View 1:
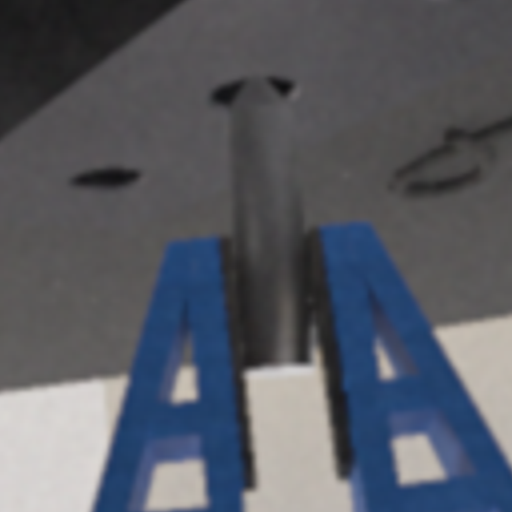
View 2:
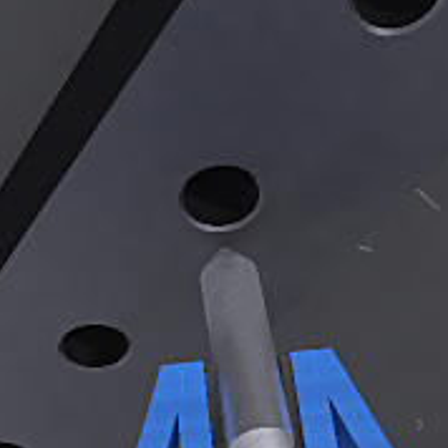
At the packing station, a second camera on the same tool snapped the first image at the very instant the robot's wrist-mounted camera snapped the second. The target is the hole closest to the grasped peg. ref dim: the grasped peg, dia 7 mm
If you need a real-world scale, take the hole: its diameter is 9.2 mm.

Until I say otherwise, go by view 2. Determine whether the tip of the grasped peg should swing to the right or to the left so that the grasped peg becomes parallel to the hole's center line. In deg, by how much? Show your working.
Tip at x=224, y=252
20 mm back along its center line: x=248, y=378
If it were straight, that would be at x=242, y=379
The difference has a component of 6.2 px to the right
At about 9.16 px/mm, that's 6.2 / 9.16 = 0.7 mm
Its back end leans asin(0.7 / 20) = 2° that way, so its tip points to the left
Answer: 2 degrees right
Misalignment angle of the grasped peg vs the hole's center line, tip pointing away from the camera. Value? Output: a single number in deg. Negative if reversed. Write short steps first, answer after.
If it were straight, the grasped peg would be seen about 44° from end-on
It's seen about 44° from end-on
Its back end leans 44 - 44 = 0°
Answer: 0
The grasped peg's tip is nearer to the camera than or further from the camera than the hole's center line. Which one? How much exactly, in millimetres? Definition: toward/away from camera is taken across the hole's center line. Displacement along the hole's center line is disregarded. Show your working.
View 2: tip at x=224, y=252, hole at x=221, y=199
View 1: tip at x=255, y=78, hole at x=253, y=95
Let g be the gap along the axis, d the offset away from view 2's camera, and s the offset to the right in view 2
s ≈ -0.6 mm
In view 2 it looks 6.4 mm out along the axis: 0.65 g + 0.76 d = 6.4
In view 1 it looks -1.7 mm out along the axis: 0.93 g - 0.36 d = -1.7
Solving: g = 1.1 mm, d = 7.5 mm
Answer: 7.5 mm further
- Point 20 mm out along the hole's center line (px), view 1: x=274, y=279
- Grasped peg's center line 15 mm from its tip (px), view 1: x=267, y=224
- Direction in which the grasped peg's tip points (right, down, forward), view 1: [-0.07, -0.97, 0.25]
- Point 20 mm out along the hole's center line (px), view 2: x=239, y=325
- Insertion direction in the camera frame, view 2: [-0.09, -0.76, 0.64]
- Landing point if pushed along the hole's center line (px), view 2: x=223, y=246
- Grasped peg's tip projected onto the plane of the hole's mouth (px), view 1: x=254, y=67
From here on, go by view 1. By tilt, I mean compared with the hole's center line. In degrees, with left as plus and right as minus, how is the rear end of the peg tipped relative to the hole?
+2°
